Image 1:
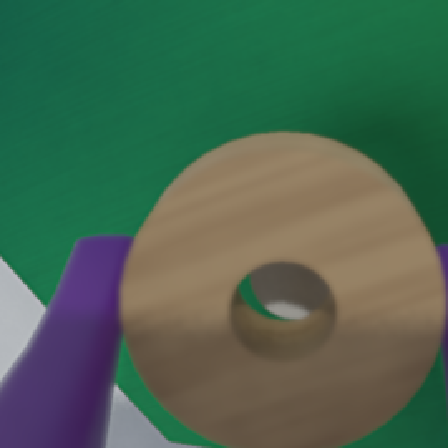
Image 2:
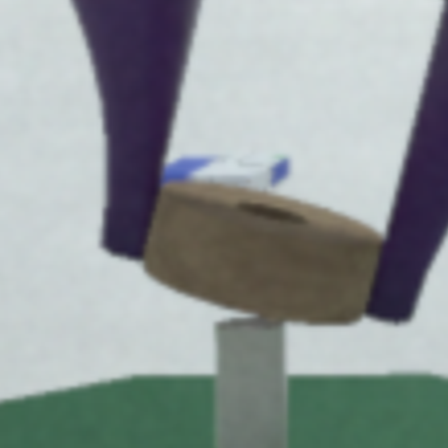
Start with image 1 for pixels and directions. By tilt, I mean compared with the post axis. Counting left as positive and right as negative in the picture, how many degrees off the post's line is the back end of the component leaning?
-14.7°
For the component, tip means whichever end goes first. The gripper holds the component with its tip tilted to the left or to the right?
The tip is tilted to the left.
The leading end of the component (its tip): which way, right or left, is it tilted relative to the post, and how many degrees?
Left, 14.7°
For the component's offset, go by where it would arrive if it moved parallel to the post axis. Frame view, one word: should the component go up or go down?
down
